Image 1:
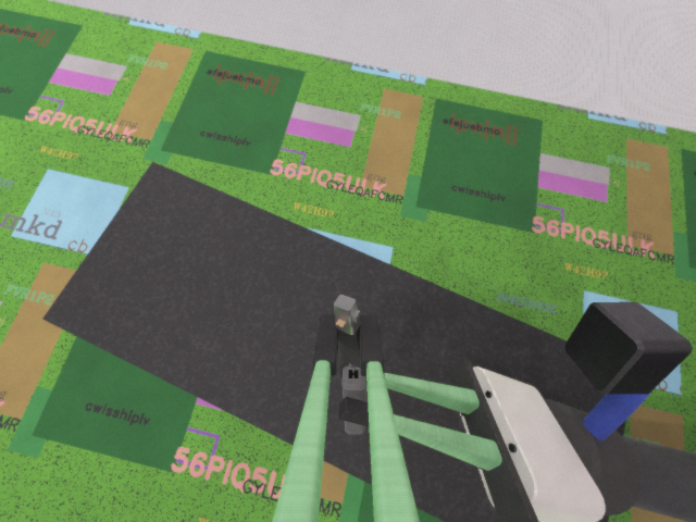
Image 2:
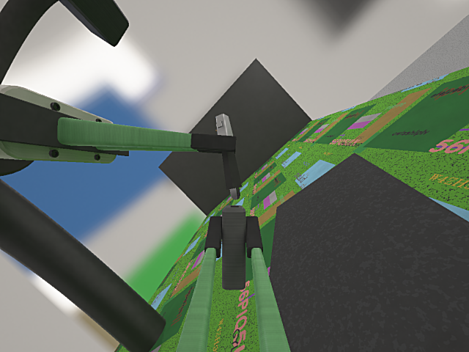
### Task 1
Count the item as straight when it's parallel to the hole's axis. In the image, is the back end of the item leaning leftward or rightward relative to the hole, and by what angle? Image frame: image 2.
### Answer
Leftward, 10°
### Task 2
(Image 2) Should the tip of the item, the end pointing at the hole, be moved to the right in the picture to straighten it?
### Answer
No
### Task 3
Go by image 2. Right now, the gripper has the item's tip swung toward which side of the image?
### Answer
Right
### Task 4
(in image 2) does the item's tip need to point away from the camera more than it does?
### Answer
yes
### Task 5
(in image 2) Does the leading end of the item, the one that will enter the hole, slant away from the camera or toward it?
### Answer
toward
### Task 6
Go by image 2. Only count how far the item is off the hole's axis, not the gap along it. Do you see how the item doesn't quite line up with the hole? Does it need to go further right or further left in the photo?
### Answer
It needs to go further left.
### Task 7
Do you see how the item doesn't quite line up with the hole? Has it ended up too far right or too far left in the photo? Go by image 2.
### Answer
It's ended up too far right.
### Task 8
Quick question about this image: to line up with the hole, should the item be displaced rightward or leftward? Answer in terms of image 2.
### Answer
It should be displaced leftward.
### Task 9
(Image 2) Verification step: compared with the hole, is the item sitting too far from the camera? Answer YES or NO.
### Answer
NO
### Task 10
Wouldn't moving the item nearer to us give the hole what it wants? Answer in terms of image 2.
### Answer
No
